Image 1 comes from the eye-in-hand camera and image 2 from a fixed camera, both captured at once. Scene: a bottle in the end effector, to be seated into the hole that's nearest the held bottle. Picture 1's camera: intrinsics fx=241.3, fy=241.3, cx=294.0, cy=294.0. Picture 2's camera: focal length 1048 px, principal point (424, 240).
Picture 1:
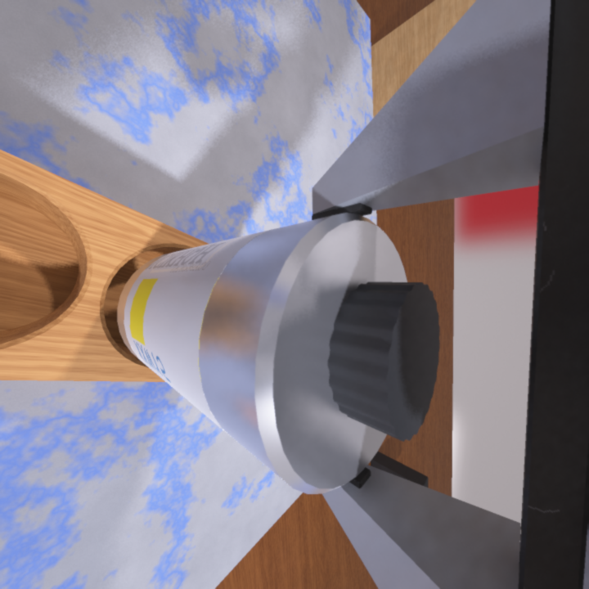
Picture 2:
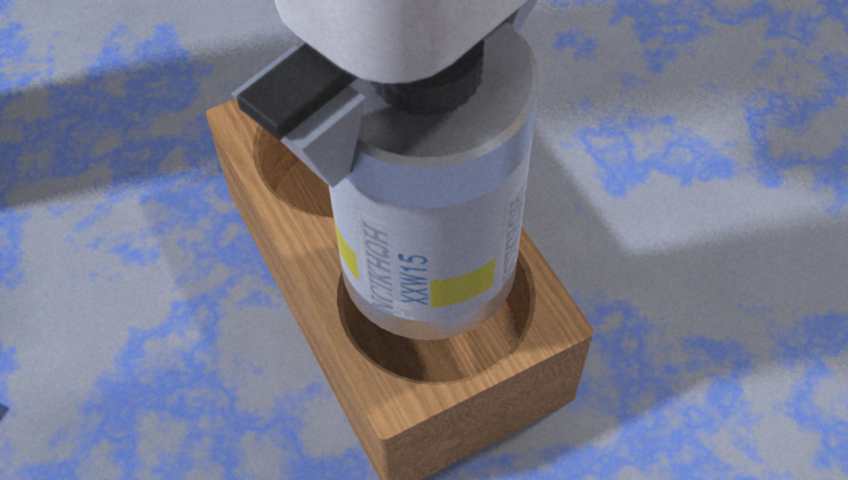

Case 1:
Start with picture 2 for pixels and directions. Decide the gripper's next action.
It's lined up and straight, so push it straight in.
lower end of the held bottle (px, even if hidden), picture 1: (187, 310)
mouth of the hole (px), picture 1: (178, 306)
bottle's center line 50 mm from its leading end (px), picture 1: (234, 320)
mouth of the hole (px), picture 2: (436, 293)
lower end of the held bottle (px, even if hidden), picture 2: (429, 264)
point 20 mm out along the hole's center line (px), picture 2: (436, 267)
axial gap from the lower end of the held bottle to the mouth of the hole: 2.0 cm
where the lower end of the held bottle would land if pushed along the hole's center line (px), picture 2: (429, 290)
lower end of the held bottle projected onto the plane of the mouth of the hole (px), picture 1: (173, 308)
